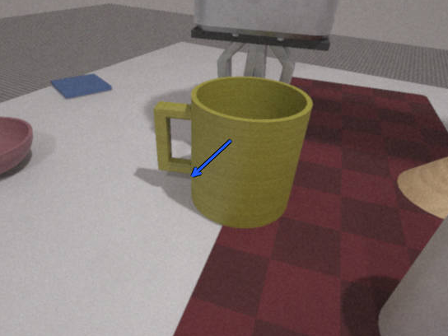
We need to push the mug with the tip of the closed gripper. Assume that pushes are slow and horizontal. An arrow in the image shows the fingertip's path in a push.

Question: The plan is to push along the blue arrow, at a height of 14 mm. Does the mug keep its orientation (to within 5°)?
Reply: No.
